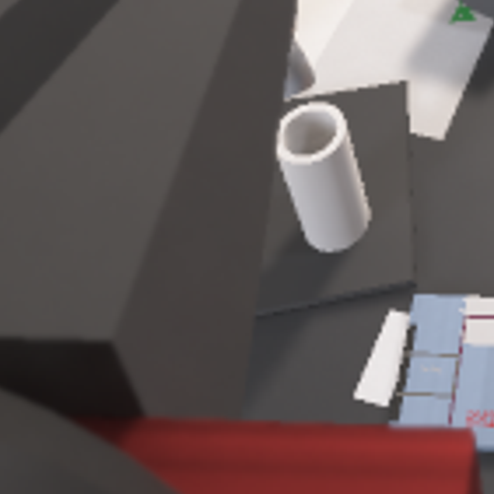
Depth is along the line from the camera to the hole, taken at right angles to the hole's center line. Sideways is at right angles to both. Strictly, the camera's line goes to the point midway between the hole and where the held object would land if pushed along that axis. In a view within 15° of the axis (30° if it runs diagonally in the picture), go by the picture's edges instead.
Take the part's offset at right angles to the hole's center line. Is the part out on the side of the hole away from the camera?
Yes

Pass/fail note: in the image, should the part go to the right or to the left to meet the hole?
To the right
